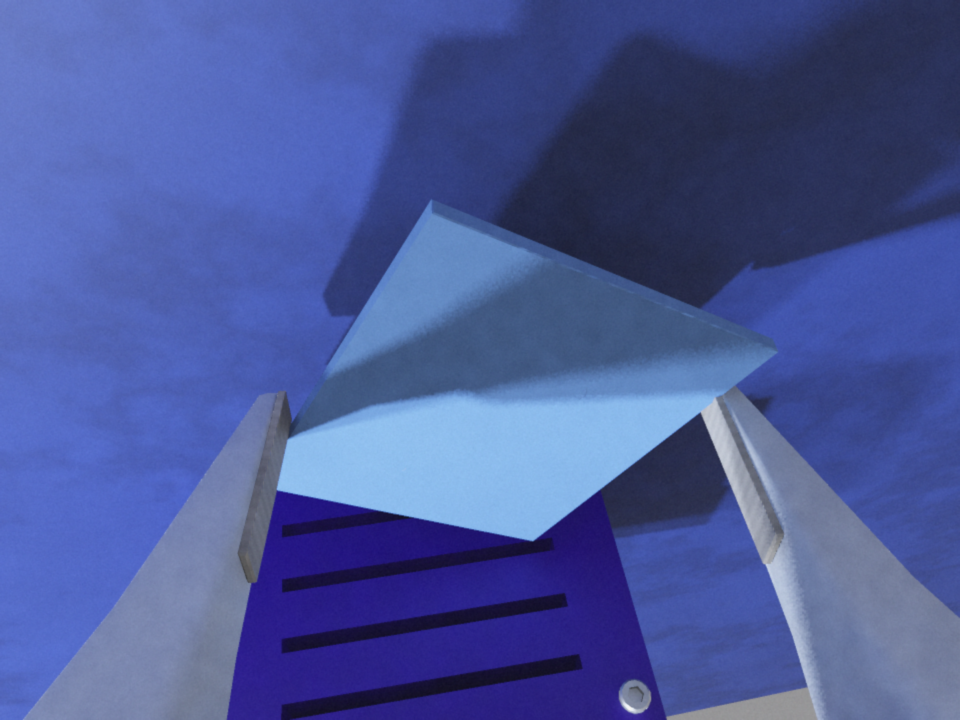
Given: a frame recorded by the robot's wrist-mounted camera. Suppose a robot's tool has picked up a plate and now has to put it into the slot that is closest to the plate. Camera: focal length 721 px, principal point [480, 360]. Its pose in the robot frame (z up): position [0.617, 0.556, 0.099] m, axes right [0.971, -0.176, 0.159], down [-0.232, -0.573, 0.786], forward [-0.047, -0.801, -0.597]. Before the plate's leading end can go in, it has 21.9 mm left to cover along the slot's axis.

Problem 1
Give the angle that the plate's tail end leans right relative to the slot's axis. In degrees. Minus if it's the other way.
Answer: 30
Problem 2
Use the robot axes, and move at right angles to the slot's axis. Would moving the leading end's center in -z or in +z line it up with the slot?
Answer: +z
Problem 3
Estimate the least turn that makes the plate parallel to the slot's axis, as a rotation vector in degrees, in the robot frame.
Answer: [0, 0, 30]
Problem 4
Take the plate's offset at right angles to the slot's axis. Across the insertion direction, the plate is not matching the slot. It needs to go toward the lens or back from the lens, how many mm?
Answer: Toward the lens, 4 mm.
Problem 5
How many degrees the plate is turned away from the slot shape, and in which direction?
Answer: 6° clockwise
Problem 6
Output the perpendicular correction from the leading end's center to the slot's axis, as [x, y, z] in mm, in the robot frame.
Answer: [0.9, -0.2, 3.7]
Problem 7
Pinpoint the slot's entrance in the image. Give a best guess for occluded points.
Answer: [420, 564]
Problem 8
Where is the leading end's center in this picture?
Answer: [407, 510]
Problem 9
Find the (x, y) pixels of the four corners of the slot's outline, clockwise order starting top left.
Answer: [281, 579], [552, 537], [554, 550], [281, 592]
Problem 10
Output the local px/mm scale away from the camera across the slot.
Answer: 4.0
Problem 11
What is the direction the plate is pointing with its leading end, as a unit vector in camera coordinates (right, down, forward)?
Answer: [-0.50, 0.58, 0.65]
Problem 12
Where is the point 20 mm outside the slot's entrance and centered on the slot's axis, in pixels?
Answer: [413, 529]
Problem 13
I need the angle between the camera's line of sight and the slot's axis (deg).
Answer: 22 degrees
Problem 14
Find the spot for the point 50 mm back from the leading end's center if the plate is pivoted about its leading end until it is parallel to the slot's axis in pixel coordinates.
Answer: [381, 373]
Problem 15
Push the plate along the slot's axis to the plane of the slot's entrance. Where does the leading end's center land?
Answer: [414, 550]
